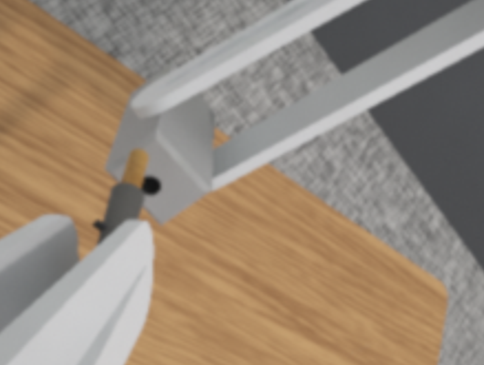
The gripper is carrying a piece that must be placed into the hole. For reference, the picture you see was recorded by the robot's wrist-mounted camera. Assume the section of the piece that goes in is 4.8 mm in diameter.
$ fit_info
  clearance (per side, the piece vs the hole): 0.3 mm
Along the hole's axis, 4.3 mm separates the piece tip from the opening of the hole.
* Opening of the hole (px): x=150, y=185
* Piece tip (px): x=139, y=155
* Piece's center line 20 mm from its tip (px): x=122, y=213
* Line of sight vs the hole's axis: 28.1°
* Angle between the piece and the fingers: 32.1°
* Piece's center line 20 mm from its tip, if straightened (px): x=129, y=193
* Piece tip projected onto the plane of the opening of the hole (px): x=141, y=148
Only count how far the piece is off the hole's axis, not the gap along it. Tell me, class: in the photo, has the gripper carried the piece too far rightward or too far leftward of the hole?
It has carried it too far leftward.
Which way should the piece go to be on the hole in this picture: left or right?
right
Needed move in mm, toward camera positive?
-9.9 mm
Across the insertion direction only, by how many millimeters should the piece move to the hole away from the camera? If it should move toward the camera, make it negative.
+9.9 mm
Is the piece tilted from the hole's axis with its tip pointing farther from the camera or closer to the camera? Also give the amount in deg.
Closer, 17.2°
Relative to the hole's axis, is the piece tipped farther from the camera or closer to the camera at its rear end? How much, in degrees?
Farther, 17.2°
